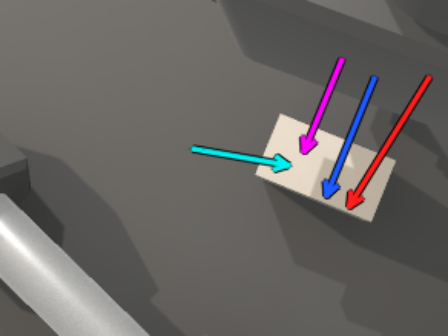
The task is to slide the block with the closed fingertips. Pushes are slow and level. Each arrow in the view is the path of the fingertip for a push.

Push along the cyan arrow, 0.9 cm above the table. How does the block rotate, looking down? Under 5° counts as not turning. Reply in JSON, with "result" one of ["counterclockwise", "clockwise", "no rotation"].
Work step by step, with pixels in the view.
The push goes from (193, 148) to (287, 165).
In the view, it goes mostly right.
The center of mass is at (324, 170).
The push's line passes through the center of mass.
Pushing right, through the center of mass, slides it with almost no turn.
Answer: {"result": "no rotation"}
